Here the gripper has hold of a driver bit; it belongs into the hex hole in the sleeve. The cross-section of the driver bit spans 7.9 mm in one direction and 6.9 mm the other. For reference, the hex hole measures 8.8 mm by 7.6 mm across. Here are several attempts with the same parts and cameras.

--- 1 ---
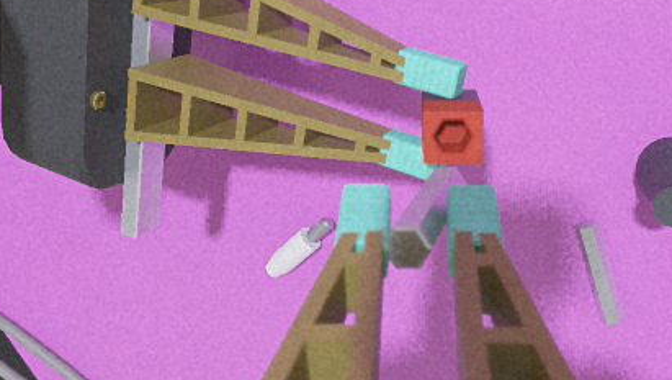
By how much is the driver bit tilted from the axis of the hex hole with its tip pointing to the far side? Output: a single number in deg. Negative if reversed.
4
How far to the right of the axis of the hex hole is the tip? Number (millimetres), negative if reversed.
-2.4
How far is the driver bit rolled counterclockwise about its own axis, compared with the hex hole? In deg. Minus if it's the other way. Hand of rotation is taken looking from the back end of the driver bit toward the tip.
4
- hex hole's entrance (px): [452, 137]

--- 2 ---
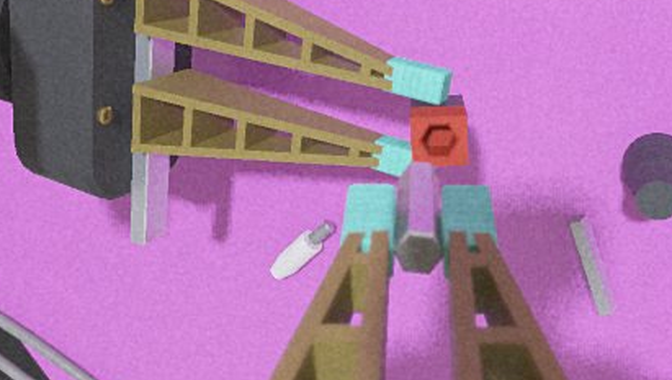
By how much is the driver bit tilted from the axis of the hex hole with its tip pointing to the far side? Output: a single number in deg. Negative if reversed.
0
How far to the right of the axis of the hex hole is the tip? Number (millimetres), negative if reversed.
-4.7
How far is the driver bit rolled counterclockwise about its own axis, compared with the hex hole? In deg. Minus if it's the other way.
-8
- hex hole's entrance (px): [439, 141]

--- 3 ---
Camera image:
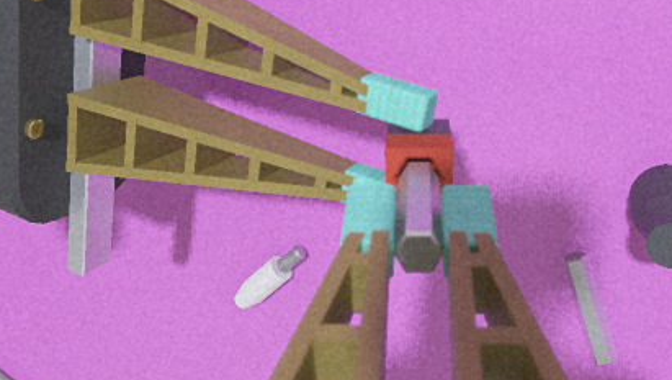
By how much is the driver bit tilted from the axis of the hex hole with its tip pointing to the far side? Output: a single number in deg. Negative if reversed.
0
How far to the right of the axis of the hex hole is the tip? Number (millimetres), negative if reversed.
0.0
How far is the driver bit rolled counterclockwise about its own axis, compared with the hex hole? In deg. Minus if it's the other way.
0
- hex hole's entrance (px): [418, 177]

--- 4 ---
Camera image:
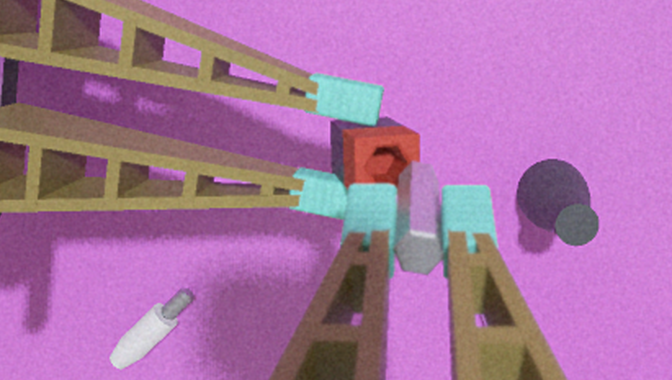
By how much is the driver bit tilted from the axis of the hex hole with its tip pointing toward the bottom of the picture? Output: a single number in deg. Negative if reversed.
-5
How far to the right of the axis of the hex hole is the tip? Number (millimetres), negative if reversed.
5.3
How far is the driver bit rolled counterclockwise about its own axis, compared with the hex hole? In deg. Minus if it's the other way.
-11
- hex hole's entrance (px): [388, 165]

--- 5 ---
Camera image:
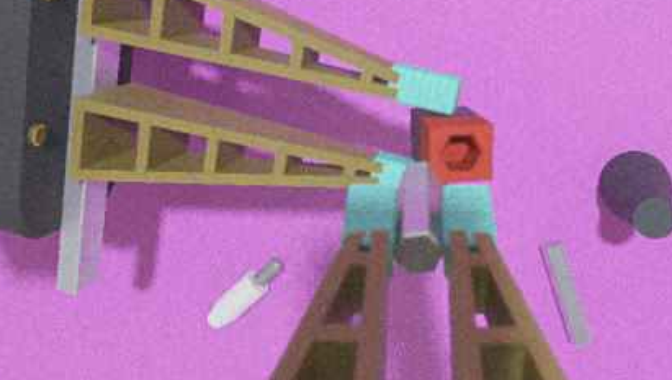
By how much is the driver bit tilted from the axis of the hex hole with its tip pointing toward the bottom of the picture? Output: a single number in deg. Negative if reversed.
-3
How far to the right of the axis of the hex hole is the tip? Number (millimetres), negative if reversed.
-10.7
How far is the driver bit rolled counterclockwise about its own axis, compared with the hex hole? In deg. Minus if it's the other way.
8
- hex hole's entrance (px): [462, 154]

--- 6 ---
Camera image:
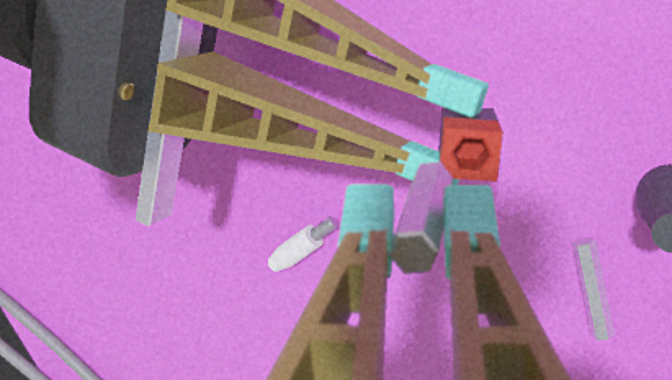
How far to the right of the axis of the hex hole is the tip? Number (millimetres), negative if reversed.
-8.9
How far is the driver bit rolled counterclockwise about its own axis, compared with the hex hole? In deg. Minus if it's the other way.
12
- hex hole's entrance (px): [471, 155]

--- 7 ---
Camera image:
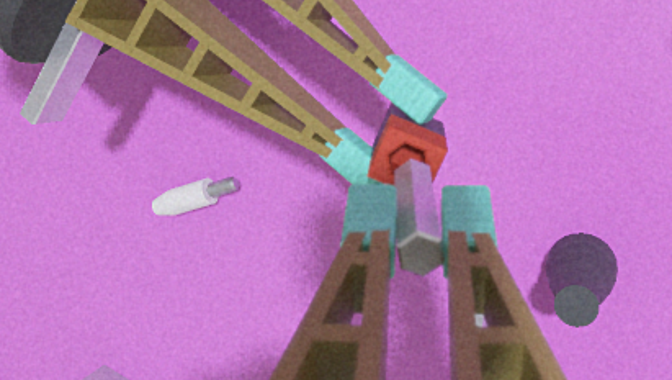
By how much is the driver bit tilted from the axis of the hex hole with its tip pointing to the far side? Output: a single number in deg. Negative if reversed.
-1
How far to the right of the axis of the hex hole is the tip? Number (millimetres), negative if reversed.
1.2
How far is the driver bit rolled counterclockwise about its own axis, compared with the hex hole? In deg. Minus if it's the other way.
2
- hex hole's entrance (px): [407, 163]
